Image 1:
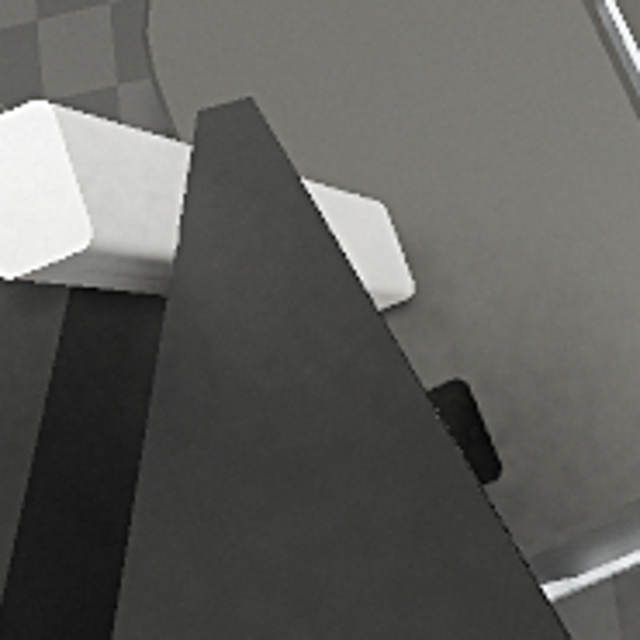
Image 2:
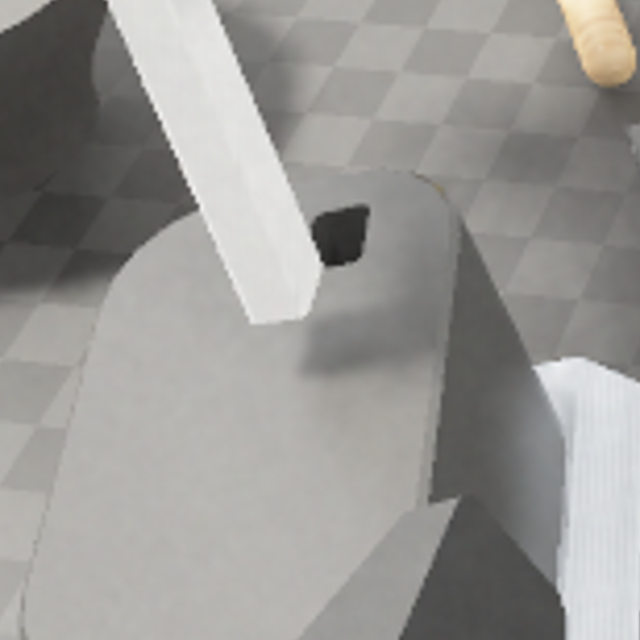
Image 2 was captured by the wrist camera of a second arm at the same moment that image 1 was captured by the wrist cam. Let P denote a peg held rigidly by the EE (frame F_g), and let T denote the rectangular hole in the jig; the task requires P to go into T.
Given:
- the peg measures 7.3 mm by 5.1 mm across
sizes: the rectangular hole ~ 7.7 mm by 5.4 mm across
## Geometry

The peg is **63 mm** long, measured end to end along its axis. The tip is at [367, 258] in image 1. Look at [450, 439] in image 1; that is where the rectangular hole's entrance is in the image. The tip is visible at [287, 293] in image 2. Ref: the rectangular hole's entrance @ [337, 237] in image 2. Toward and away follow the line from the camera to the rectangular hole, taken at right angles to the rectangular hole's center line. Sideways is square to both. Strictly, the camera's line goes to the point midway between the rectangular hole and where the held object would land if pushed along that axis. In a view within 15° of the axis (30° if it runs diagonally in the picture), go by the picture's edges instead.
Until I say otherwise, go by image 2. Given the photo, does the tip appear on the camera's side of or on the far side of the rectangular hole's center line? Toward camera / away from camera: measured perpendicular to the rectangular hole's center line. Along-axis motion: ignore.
Camera's side
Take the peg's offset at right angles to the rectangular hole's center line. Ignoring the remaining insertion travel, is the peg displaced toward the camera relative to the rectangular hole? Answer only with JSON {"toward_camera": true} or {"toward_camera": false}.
{"toward_camera": true}
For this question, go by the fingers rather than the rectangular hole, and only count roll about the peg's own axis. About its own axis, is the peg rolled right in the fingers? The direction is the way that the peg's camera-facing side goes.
Yes
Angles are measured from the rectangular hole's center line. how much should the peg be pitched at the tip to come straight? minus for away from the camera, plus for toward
-4°
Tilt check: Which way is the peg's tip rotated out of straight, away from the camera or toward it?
The tip is rotated 4° toward the camera.
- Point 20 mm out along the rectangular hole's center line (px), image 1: [383, 414]
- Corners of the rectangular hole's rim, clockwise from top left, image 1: [396, 404], [463, 374], [505, 475], [436, 505]
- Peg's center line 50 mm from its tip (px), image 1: [121, 208]
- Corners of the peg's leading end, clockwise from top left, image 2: [268, 269], [324, 261], [306, 317], [248, 325]
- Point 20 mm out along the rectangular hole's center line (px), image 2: [249, 72]
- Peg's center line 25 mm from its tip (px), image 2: [183, 54]
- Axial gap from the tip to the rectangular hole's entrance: 6.1 mm
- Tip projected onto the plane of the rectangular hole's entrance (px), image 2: [314, 341]
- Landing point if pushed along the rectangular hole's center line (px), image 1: [387, 271]
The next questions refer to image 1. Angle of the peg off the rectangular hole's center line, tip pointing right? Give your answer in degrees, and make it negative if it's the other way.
1
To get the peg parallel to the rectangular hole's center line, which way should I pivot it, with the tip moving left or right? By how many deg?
Left, 1 degree
